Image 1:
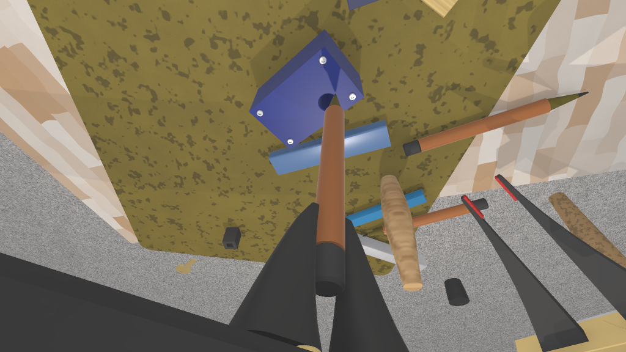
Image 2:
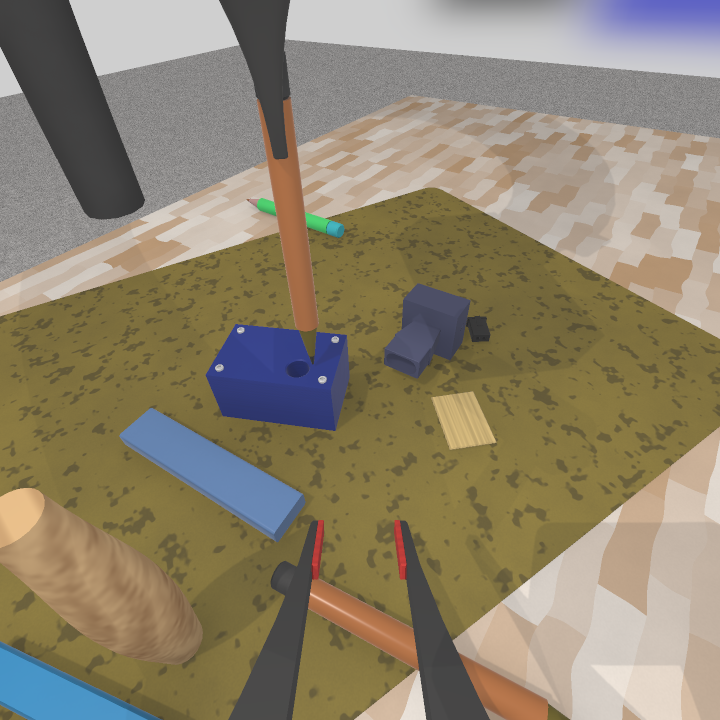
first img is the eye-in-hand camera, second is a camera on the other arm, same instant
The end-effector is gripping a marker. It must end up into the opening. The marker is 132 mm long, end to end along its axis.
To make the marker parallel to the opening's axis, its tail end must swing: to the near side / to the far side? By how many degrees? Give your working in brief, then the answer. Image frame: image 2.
If it were straight, the marker would be seen about 45° from end-on
It's seen about 48° from end-on
Its tail end leans 48 - 45 = 3° to the far side, so its leading end points to the near side
=> near side, 3°
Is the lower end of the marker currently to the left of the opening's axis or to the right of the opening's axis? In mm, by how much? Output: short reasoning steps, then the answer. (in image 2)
Leading end at (312, 363), opening at (297, 368)
Gap along the axis ≈ 2.1 mm
Pushed straight in, it lands at (313, 366)
Its miss has a component of 15.7 px right
Scale that way ≈ 1.93 px/mm
Offset = 15.7 / 1.93 = 8.1 mm
=> right, 8.1 mm
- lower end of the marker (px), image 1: (335, 94)
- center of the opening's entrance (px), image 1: (328, 102)
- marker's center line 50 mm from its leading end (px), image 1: (333, 136)
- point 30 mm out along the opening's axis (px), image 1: (328, 127)
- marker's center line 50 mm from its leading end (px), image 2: (300, 280)
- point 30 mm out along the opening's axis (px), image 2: (289, 324)
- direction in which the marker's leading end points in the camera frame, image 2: [0.03, 0.74, 0.67]
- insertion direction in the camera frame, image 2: [0.03, 0.71, 0.70]
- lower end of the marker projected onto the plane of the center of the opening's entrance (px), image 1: (335, 92)
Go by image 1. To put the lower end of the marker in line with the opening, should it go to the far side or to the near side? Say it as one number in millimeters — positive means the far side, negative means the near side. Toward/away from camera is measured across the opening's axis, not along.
+6.6
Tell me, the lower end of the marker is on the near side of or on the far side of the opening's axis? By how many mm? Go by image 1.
near side, 6.6 mm
